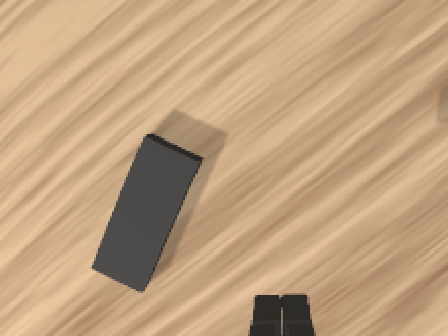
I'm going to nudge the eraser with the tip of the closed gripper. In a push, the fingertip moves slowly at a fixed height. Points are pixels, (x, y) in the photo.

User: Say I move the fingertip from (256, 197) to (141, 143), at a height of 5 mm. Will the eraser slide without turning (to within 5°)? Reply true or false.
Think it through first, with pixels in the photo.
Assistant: In the photo, it goes mostly left.
The center of mass is at (145, 213).
The push's line passes above the center of mass.
Pushing left, above the center of mass, turns it counterclockwise.
Answer: false
